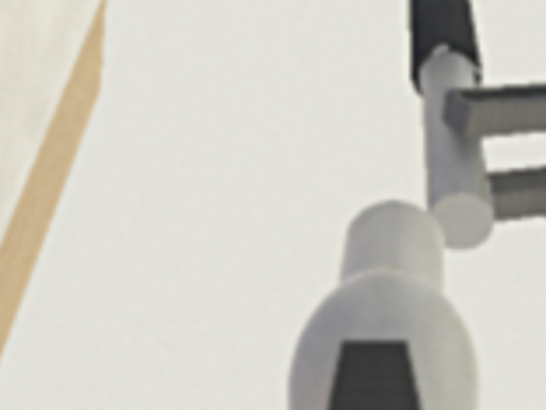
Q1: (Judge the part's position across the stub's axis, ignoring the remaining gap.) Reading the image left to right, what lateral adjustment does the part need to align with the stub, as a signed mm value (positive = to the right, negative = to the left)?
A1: +10.6 mm
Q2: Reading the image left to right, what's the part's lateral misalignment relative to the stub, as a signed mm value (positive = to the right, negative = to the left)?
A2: -10.6 mm
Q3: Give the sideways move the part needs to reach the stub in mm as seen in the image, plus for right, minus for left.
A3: +10.6 mm
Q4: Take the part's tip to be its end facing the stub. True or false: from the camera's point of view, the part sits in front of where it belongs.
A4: True
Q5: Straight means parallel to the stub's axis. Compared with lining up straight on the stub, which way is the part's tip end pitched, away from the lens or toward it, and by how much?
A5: Away from the lens, 5.9°
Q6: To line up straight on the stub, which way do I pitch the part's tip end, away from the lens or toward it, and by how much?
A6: Toward the lens, 5.9°
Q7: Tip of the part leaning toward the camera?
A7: No
